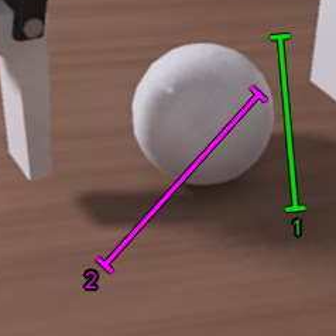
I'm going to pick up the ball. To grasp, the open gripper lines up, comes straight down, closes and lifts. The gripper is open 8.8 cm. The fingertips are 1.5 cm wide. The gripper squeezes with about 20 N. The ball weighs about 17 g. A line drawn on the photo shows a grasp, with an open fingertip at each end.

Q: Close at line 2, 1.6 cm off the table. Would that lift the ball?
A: Yes
